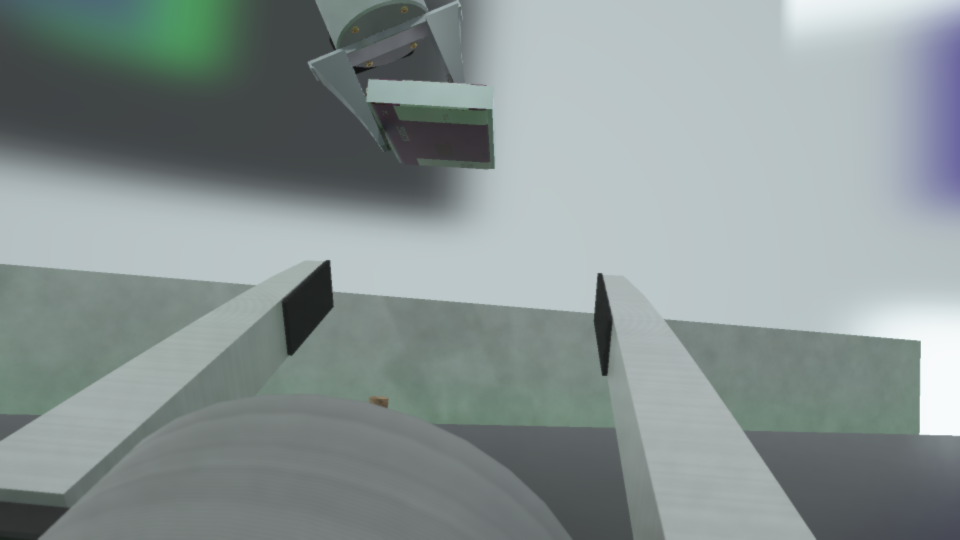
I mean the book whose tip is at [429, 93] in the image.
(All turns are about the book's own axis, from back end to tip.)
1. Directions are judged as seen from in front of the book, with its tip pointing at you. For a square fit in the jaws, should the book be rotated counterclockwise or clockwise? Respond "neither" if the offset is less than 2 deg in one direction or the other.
counterclockwise
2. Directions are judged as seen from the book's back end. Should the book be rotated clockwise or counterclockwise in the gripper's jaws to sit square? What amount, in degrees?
28 deg clockwise
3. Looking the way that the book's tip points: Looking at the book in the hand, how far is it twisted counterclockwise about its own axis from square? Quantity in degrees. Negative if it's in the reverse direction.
+28
